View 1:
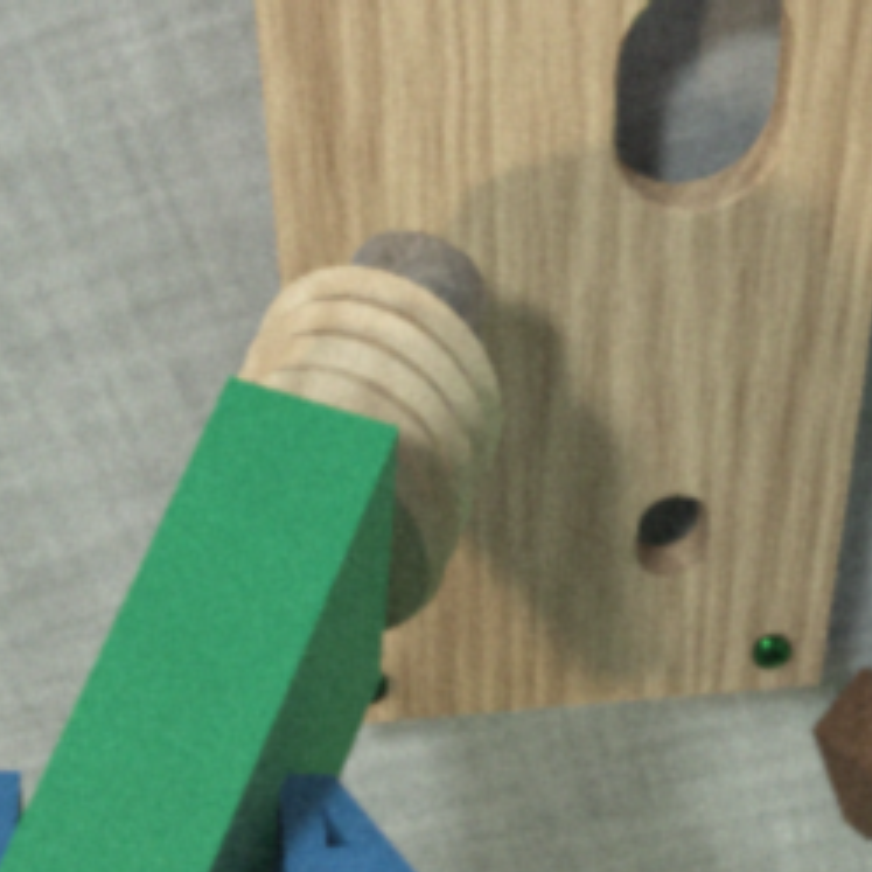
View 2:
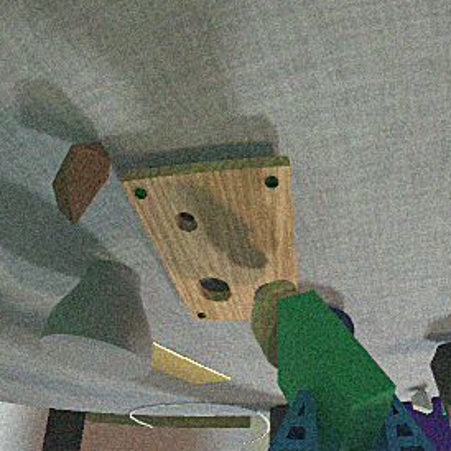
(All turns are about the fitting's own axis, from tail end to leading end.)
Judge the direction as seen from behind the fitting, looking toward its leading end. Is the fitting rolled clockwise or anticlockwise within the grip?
anticlockwise
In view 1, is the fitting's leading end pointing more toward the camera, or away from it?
away
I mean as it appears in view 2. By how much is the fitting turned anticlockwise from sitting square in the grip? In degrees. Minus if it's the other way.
5
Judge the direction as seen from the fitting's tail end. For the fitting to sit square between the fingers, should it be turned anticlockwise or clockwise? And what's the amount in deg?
clockwise, 5°
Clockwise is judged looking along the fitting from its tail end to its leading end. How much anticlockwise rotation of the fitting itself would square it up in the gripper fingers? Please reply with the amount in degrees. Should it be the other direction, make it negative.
-5
